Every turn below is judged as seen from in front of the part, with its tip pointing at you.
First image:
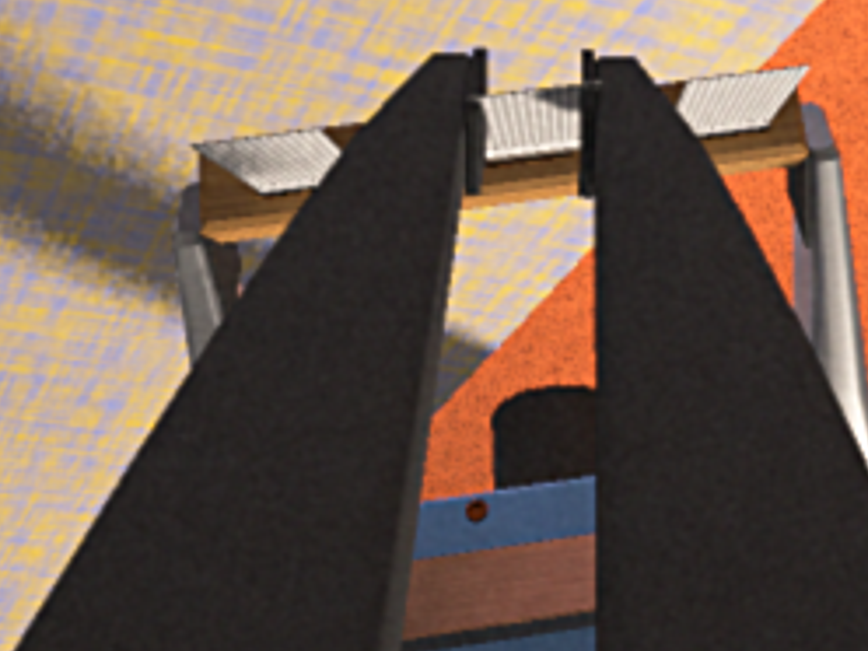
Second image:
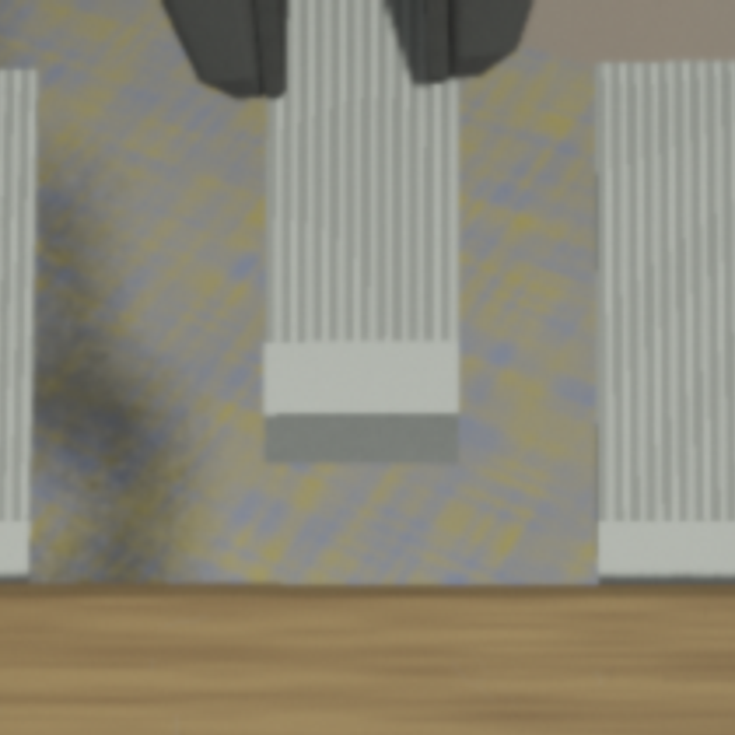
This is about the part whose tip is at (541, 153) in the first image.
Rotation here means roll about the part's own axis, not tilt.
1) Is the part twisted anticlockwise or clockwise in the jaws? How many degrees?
8° clockwise
